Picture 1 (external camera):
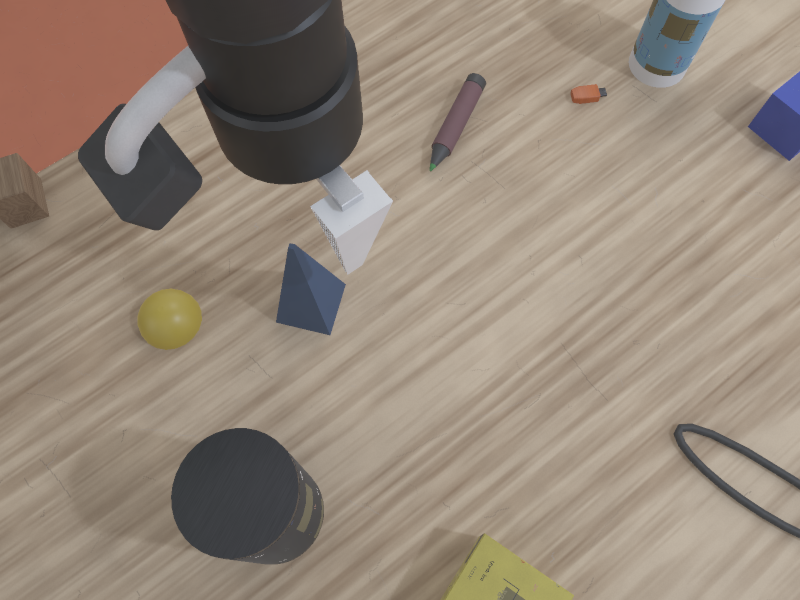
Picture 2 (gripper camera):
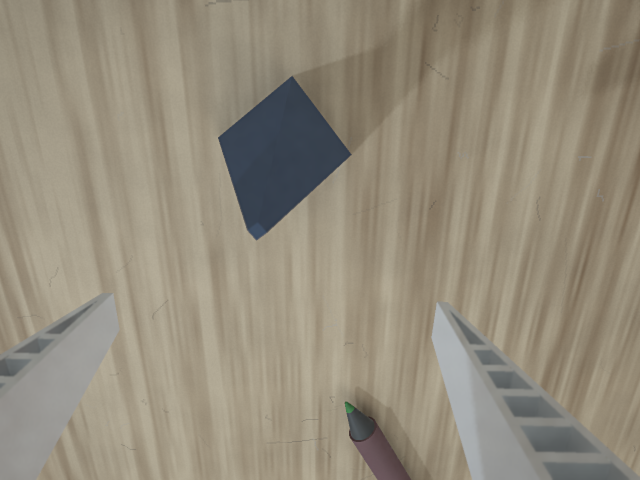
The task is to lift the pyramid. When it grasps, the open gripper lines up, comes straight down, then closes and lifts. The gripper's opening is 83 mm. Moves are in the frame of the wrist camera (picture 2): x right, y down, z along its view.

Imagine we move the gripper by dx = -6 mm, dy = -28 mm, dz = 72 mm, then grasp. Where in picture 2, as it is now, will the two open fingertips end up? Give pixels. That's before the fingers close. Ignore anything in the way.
[179, 217] and [378, 223]

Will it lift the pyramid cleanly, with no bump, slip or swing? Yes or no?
No

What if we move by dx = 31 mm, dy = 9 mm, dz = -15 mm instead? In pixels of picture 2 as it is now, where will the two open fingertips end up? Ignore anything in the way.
[222, 363] and [583, 372]
